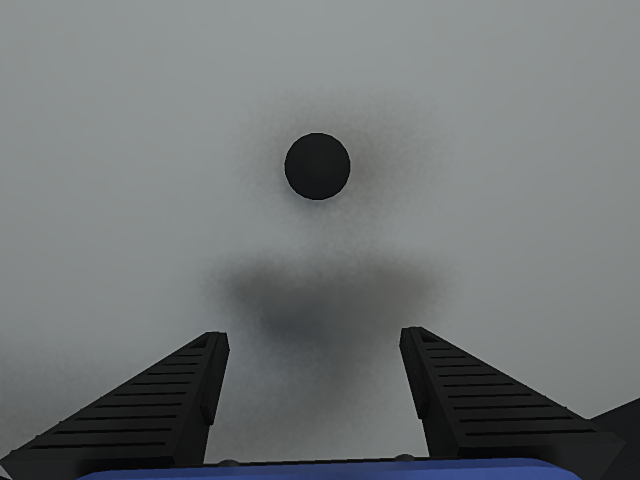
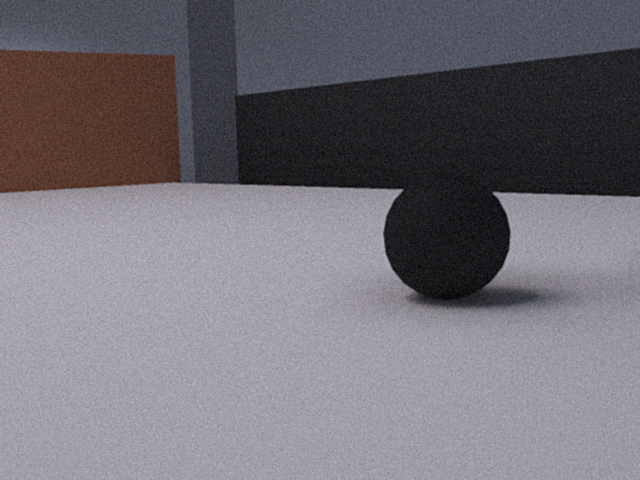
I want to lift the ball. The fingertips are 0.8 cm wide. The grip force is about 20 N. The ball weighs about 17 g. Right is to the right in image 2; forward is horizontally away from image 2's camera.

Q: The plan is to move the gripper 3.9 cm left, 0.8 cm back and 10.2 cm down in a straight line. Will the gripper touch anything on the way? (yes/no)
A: no
